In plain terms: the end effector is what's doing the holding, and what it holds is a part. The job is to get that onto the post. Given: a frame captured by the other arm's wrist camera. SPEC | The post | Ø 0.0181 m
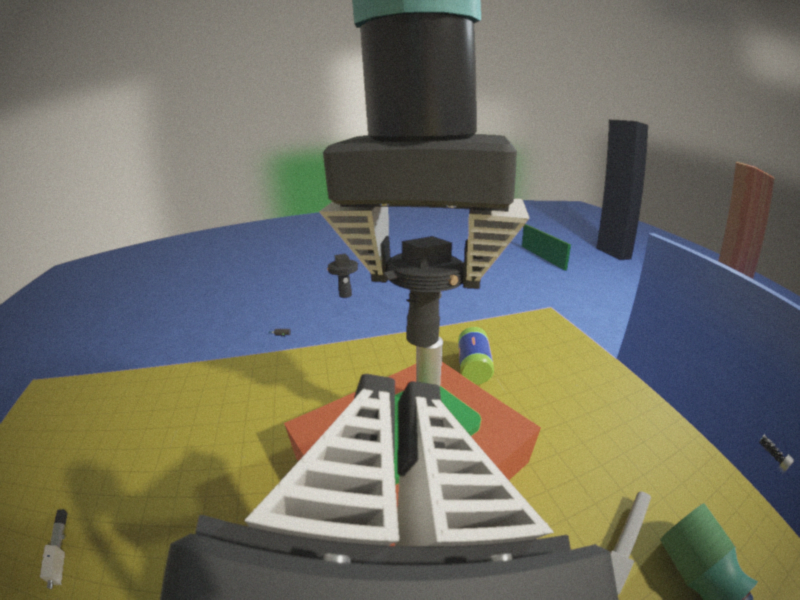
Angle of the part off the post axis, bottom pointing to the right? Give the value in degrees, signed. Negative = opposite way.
-2

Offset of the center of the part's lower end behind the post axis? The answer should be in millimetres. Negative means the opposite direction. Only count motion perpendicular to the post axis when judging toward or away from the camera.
-1.2

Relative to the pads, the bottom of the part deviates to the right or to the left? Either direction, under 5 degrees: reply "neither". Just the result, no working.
neither

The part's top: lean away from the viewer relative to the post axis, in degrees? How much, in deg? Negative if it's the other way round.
1
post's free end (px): (429, 338)

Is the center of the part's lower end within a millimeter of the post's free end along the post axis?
yes
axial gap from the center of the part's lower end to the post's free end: 0.7 mm
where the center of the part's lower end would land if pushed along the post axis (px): (422, 339)
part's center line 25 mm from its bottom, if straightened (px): (422, 305)
